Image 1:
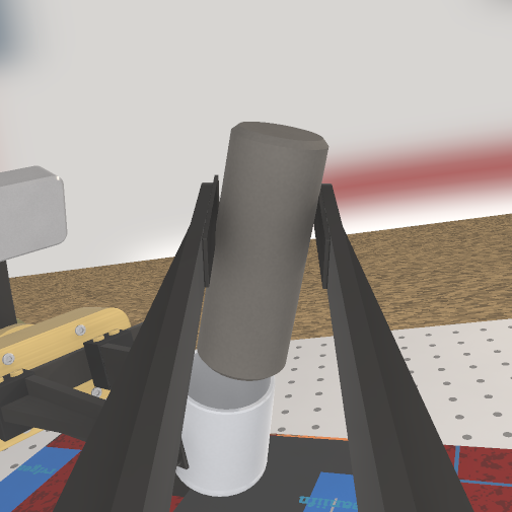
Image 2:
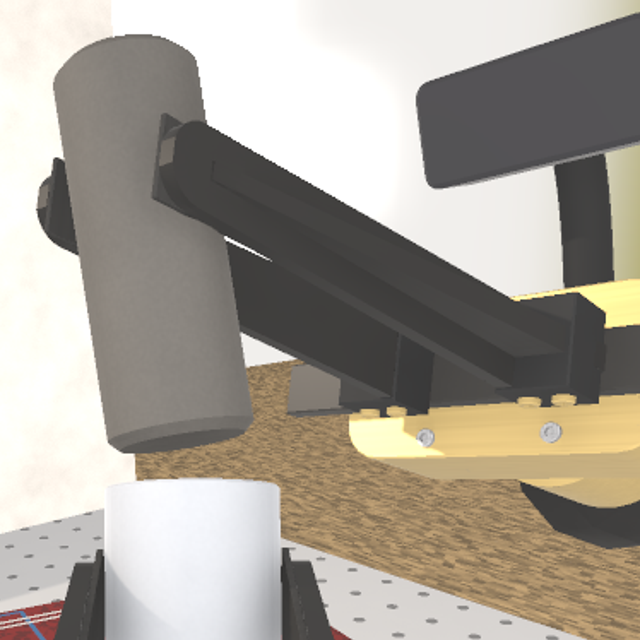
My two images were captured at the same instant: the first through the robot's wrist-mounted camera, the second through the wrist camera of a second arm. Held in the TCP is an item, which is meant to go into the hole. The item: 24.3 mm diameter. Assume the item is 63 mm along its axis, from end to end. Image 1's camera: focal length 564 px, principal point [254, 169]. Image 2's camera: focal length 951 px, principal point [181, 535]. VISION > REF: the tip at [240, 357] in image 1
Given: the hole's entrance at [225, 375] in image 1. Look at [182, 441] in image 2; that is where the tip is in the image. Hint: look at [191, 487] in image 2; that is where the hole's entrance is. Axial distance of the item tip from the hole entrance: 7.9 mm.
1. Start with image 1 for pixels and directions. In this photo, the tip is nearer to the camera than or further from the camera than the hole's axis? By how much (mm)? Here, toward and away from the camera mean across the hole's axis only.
nearer, 2 mm
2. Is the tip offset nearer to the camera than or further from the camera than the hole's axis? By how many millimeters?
nearer, 2 mm
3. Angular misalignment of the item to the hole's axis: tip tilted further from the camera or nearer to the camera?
nearer
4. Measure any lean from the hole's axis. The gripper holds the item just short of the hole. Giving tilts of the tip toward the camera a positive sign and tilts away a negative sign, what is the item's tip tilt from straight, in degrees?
+7°
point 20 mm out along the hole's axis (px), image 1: [229, 314]
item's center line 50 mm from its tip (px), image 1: [272, 179]
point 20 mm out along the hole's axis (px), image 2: [190, 363]
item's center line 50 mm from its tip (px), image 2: [135, 143]
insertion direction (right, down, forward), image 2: [0.01, 1.00, -0.05]
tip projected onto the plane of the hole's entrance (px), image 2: [182, 490]
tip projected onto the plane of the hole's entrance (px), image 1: [238, 381]
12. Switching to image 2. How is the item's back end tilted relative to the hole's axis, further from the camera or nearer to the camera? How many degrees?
nearer, 1 degree
